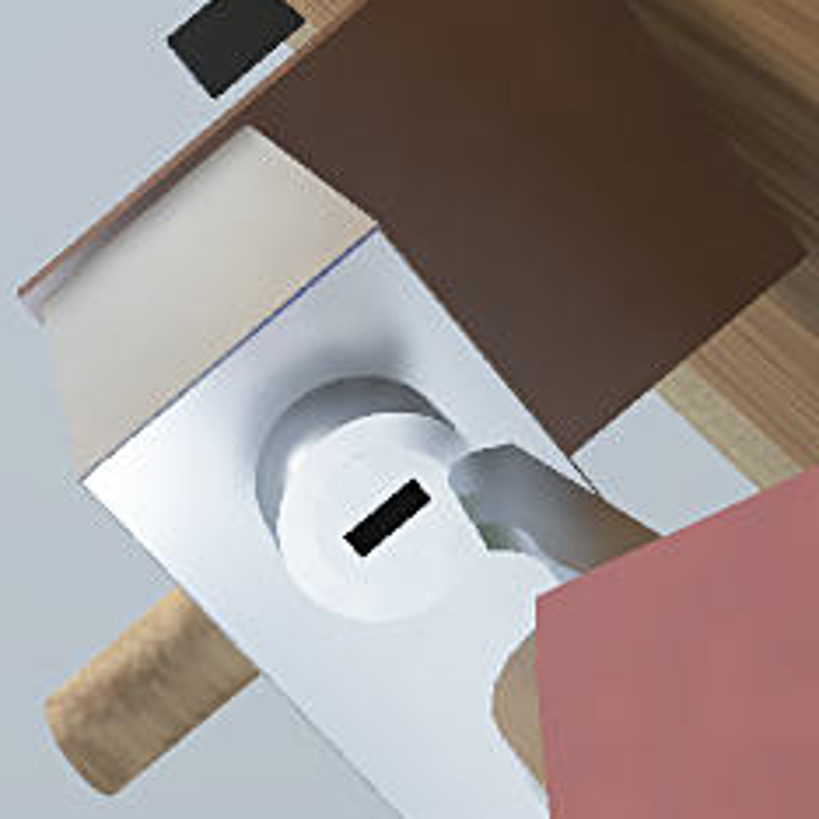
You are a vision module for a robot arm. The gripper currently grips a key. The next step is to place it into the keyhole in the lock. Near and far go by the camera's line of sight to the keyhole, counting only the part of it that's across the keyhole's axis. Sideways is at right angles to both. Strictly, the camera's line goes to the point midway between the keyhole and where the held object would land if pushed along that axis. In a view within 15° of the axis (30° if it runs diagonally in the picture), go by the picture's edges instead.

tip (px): (469, 470)
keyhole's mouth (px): (387, 518)
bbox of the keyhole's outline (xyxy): [342, 476, 432, 559]
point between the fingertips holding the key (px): (757, 663)
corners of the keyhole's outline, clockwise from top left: (342, 536), (412, 476), (432, 499), (362, 559)
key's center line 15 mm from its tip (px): (532, 517)
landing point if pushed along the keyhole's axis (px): (457, 458)

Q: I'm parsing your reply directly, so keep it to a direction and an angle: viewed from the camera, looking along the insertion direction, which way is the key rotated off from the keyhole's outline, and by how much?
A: clockwise 11°

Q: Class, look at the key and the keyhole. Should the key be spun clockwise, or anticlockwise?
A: anticlockwise

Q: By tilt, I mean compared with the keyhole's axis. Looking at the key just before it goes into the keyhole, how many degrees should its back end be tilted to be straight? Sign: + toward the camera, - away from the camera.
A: -9°

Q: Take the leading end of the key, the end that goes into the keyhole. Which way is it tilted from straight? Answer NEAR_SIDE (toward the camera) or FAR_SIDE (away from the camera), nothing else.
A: FAR_SIDE
